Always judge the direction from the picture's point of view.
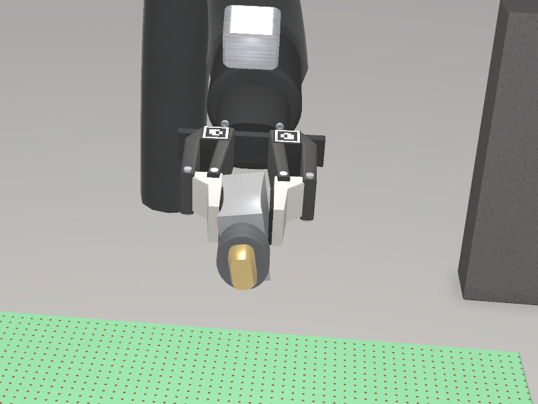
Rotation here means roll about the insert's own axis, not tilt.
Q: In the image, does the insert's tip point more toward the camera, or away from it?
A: toward
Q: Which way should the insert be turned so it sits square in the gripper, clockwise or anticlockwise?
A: clockwise
